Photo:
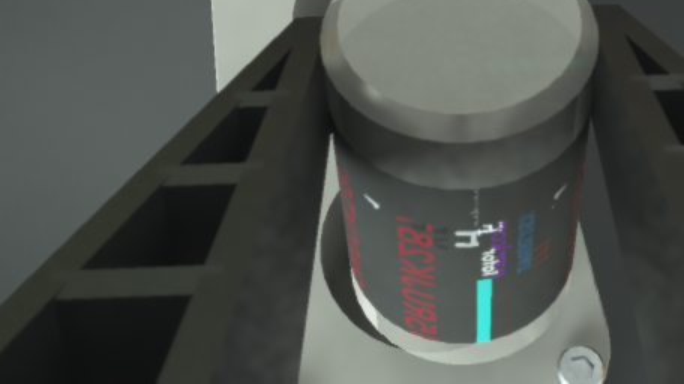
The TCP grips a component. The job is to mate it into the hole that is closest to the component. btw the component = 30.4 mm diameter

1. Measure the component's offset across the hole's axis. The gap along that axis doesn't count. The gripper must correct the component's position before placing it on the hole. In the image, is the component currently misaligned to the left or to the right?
To the right
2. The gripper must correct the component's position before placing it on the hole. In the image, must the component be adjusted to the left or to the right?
To the left
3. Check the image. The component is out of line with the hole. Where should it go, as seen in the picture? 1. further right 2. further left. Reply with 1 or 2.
2
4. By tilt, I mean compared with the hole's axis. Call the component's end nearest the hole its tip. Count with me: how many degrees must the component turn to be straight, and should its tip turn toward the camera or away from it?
9 degrees, away from the camera.
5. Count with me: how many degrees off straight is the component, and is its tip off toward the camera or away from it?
9 degrees, toward the camera.
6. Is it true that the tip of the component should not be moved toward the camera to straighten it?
Yes
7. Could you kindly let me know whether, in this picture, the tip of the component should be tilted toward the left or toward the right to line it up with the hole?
The tip should be tilted toward the left.
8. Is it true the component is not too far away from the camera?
Yes
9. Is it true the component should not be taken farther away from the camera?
No
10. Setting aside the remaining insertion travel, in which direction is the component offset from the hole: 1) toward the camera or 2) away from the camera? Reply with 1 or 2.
1
